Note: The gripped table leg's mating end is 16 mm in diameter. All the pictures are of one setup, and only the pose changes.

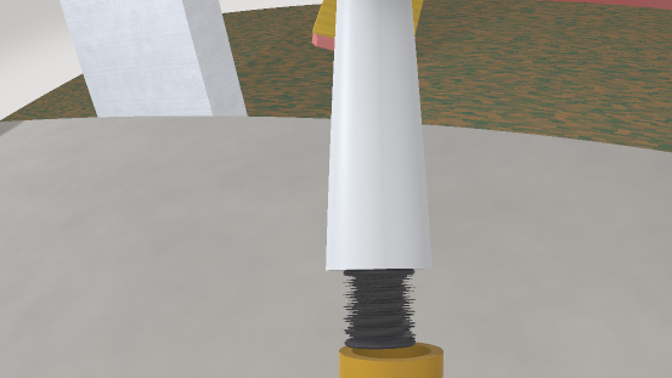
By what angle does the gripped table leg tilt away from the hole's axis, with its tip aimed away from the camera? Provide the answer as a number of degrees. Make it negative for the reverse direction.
-5
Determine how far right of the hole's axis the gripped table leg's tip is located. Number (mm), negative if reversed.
-2.4
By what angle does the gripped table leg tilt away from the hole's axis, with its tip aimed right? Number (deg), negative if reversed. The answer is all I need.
+1
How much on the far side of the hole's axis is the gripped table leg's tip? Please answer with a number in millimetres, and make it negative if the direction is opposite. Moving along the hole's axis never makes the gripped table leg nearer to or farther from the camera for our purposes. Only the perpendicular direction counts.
+1.6
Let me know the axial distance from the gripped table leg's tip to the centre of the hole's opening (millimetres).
0.8

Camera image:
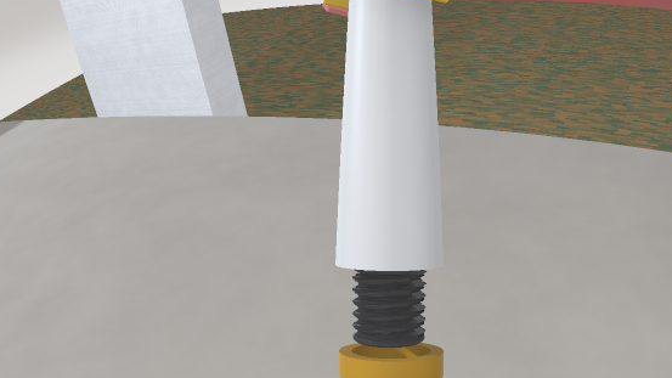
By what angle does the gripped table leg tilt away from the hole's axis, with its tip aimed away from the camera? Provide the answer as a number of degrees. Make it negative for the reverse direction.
+3
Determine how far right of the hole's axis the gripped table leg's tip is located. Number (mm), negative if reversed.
-0.6
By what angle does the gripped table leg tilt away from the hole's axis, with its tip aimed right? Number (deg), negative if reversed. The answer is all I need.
0
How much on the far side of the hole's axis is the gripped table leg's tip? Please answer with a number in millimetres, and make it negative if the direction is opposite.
+1.9
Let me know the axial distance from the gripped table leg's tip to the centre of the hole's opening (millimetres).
1.9

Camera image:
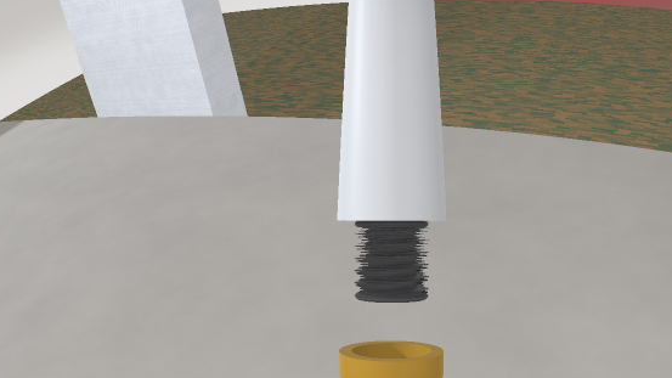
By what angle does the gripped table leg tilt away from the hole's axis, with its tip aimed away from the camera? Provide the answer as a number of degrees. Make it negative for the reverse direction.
0
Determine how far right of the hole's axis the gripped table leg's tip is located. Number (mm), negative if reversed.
0.0
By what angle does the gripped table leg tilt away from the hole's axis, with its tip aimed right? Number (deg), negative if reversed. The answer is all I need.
0
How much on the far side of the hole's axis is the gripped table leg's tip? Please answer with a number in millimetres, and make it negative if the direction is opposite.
0.0
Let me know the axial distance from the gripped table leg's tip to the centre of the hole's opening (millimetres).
11.1
